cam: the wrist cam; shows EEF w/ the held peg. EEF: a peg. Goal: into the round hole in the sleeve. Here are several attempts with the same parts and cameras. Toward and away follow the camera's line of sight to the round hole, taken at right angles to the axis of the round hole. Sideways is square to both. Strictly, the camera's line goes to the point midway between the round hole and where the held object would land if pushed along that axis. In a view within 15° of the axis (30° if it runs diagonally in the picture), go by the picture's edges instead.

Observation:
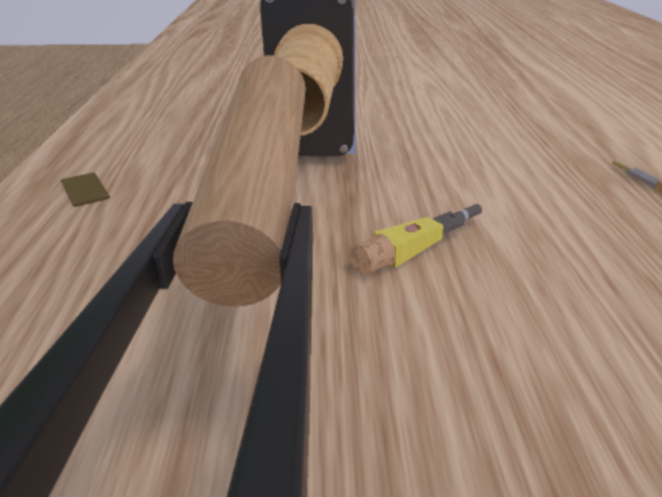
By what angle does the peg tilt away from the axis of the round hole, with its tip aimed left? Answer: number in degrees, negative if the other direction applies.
5.2
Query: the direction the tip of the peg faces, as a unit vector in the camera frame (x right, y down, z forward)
[-0.05, -0.57, 0.82]

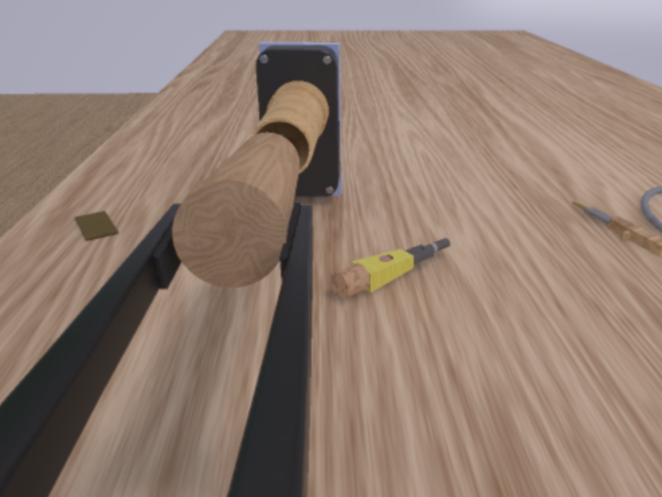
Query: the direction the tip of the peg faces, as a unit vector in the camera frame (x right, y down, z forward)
[-0.09, -0.25, 0.96]

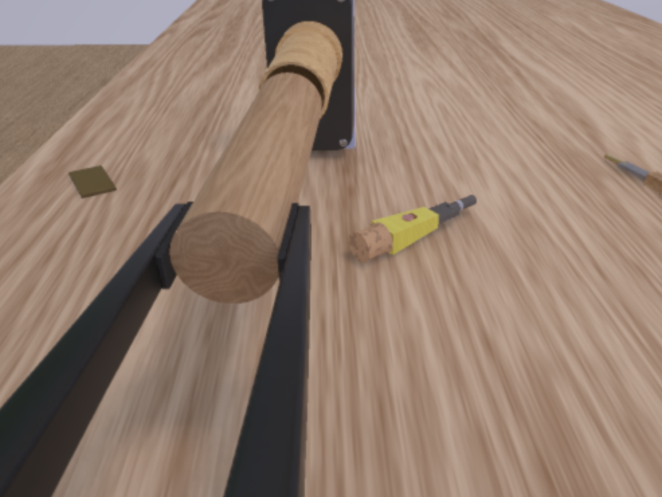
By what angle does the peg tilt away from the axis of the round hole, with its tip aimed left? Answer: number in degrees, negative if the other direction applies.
0.0
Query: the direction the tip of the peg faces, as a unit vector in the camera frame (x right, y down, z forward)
[0.01, -0.50, 0.86]

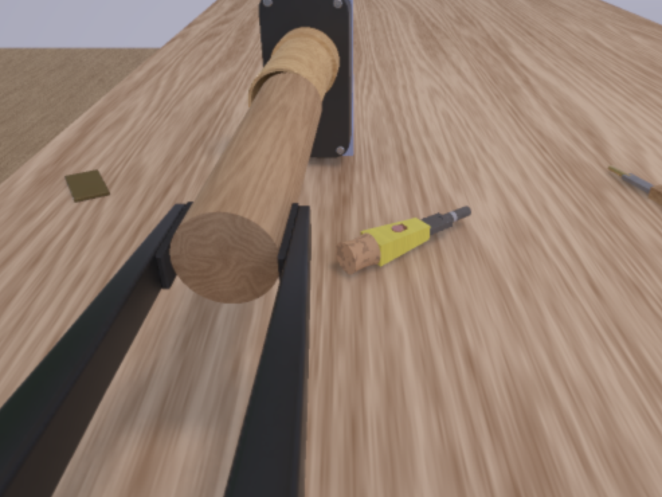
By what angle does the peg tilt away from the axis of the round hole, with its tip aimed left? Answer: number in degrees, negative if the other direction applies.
2.0
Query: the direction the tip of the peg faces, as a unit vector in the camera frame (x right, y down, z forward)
[0.01, -0.50, 0.86]

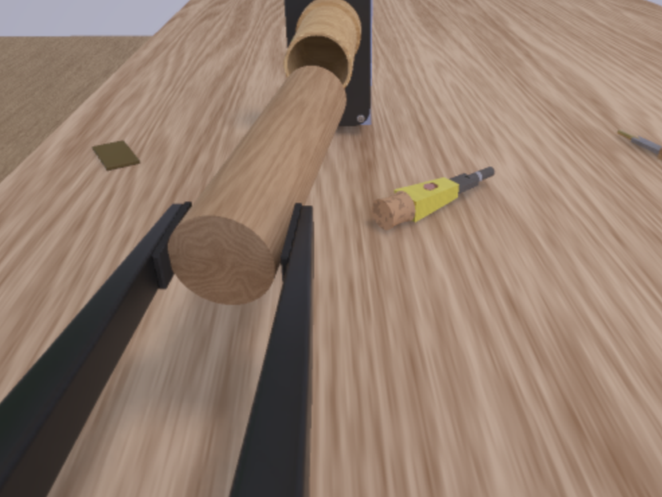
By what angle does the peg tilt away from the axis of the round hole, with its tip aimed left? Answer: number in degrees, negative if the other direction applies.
-4.9
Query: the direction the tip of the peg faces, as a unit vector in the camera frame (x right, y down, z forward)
[0.11, -0.53, 0.84]

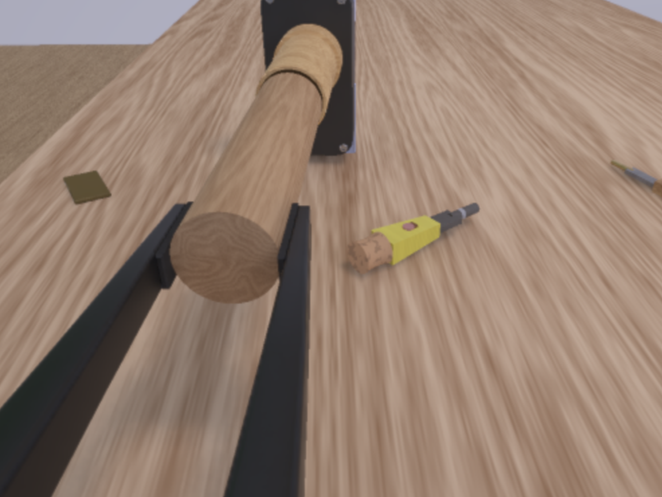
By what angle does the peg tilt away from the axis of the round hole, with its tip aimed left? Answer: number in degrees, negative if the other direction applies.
0.4
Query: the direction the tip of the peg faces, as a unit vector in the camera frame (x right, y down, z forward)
[0.01, -0.50, 0.86]

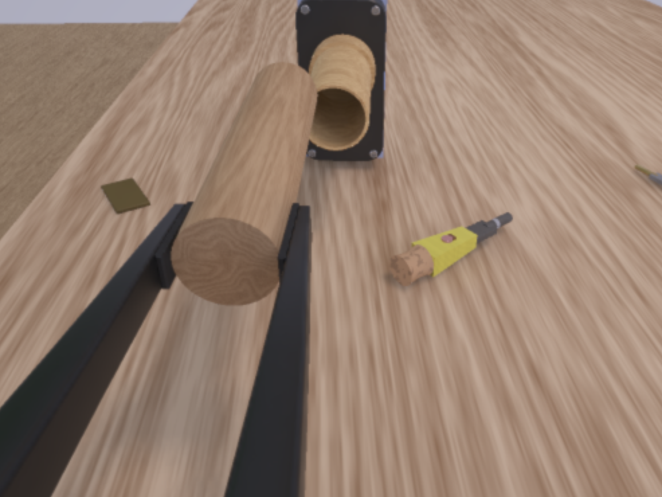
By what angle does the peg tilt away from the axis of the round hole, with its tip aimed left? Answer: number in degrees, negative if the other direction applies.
1.1
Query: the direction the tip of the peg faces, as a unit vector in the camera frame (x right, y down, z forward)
[-0.01, -0.55, 0.84]
